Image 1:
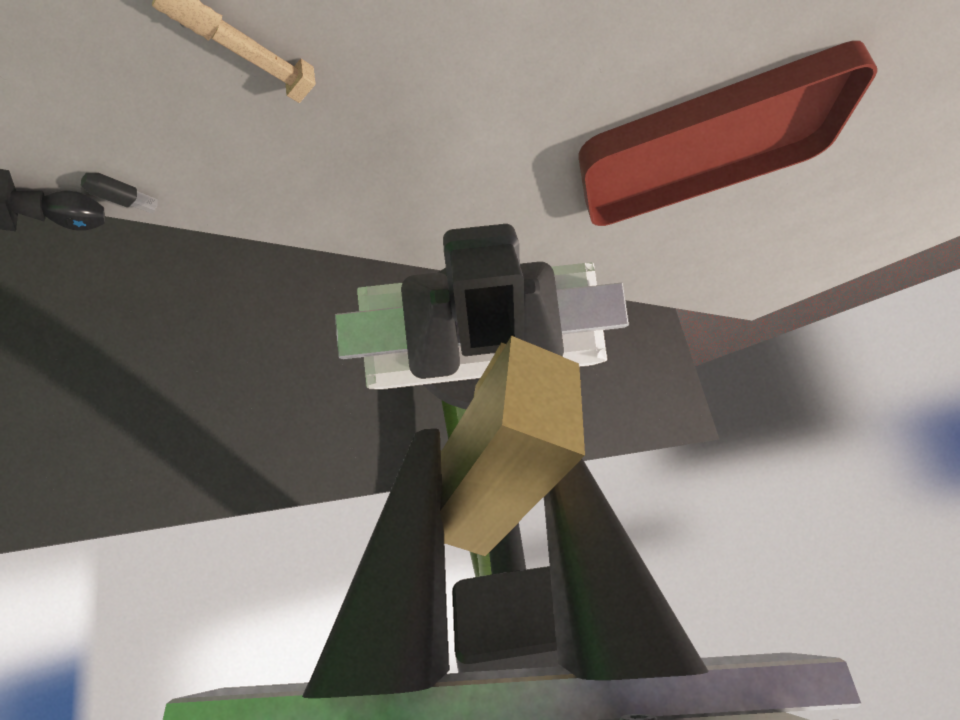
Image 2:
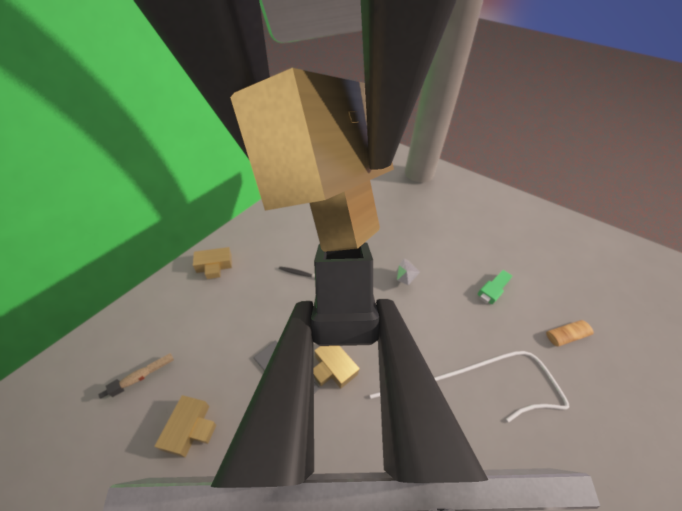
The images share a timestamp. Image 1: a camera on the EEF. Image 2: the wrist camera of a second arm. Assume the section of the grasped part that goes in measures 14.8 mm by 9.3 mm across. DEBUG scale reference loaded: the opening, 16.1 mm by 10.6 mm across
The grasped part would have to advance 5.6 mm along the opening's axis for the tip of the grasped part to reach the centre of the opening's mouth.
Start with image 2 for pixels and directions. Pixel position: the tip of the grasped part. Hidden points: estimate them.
(352, 240)

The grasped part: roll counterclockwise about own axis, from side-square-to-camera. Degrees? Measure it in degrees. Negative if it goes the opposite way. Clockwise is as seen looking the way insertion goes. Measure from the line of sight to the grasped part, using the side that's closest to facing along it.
-27.9

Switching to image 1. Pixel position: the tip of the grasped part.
(506, 370)

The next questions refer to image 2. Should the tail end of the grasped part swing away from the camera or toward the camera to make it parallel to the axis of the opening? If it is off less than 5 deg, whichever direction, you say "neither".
neither

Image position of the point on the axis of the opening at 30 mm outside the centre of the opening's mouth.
(340, 139)

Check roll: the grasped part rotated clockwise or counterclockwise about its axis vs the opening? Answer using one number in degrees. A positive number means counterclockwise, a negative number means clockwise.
-26.8

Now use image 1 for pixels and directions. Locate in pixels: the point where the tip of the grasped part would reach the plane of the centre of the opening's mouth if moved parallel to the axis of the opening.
(503, 355)

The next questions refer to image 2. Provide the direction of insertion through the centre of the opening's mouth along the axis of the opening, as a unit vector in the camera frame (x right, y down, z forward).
[0.03, 0.96, 0.27]

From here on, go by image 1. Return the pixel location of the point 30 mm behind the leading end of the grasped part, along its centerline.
(494, 479)

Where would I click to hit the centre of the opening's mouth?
(490, 317)

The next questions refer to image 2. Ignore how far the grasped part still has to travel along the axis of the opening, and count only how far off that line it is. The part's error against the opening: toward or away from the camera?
Toward

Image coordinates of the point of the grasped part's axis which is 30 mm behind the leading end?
(322, 111)

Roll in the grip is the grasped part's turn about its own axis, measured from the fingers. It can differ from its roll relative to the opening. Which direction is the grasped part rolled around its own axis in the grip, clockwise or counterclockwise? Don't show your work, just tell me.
clockwise

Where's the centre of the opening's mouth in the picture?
(343, 251)

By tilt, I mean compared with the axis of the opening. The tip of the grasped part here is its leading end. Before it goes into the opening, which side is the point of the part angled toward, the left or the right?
It's angled toward the right.

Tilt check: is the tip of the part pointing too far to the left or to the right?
right

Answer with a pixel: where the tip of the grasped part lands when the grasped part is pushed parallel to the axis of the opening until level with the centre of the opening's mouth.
(353, 262)

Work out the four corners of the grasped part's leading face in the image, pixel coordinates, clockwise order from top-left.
(323, 251), (348, 233), (379, 230), (357, 248)

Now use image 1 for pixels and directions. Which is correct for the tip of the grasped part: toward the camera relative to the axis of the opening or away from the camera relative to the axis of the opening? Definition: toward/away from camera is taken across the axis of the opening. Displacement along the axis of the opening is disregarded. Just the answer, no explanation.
away
